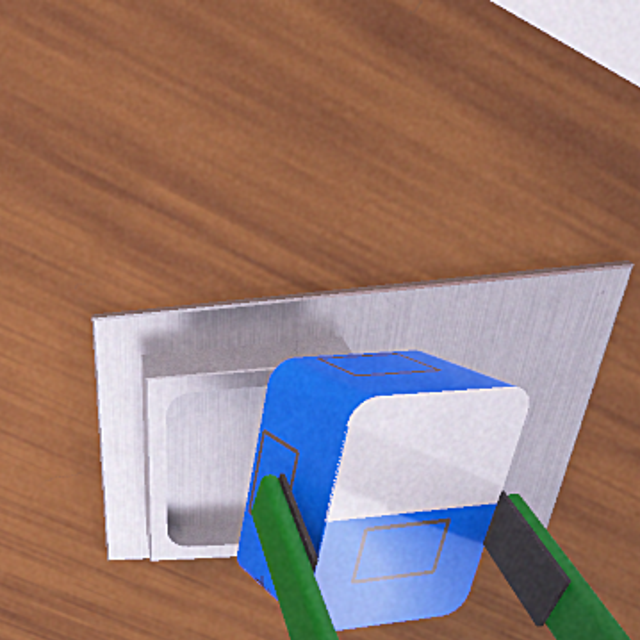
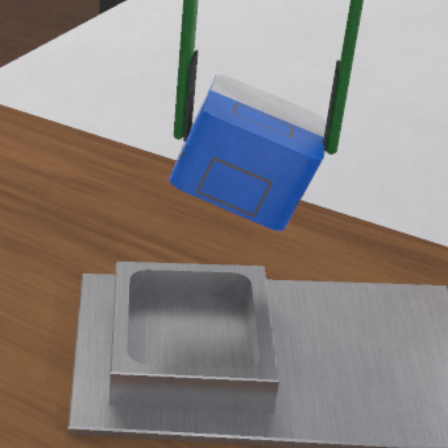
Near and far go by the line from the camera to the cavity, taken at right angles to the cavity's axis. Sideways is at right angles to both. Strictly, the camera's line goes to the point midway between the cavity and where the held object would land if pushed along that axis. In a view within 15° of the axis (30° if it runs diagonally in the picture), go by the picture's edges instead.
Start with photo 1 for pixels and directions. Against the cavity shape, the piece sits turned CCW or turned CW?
CW
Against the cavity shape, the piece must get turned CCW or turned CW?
CCW
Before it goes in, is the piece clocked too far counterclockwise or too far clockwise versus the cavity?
clockwise
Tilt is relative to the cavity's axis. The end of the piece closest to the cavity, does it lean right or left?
It leans left.
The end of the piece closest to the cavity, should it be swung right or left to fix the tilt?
It should be swung right.
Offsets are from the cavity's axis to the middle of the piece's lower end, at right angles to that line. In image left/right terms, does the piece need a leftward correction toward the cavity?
Yes
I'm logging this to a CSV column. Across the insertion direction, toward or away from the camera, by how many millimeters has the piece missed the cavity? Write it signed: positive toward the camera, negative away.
19
